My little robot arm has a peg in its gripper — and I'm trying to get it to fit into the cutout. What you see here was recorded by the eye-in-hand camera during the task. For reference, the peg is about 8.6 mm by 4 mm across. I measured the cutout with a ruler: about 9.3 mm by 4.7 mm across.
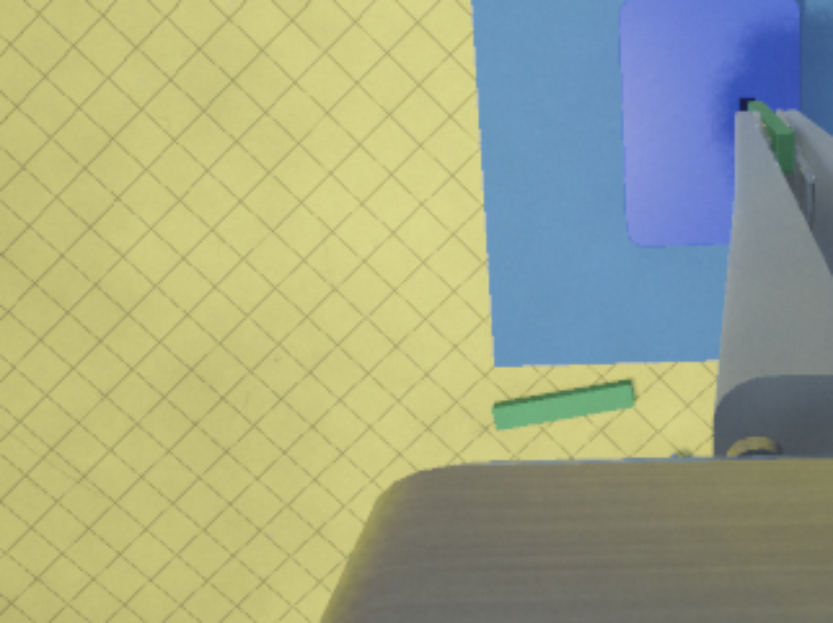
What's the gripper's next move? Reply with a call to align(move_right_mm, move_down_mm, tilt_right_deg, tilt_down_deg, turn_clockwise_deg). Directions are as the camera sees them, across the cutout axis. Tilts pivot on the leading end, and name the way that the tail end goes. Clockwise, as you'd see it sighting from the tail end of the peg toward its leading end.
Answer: align(-0.7, 0.9, 0, 0, 0)
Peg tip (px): x=755, y=116
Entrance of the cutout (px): x=747, y=113
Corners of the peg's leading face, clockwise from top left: x=748, y=101, x=762, y=101, x=762, y=130, x=748, y=131
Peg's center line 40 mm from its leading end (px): x=777, y=143
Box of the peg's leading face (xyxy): [748, 101, 762, 131]
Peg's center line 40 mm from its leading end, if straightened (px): x=778, y=142
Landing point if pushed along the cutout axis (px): x=750, y=110
